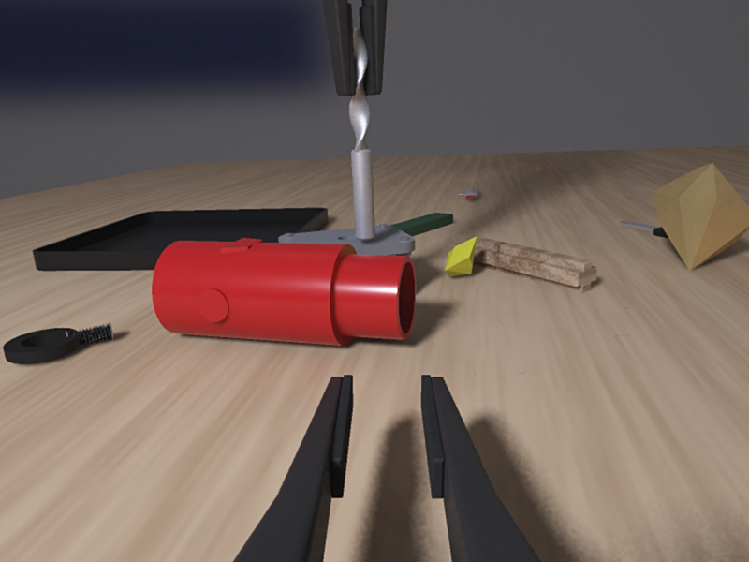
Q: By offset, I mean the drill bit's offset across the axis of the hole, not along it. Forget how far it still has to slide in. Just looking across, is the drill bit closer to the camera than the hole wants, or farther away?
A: closer

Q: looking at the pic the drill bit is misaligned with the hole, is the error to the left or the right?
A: to the right

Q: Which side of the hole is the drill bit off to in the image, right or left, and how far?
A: Right, 8.5 mm
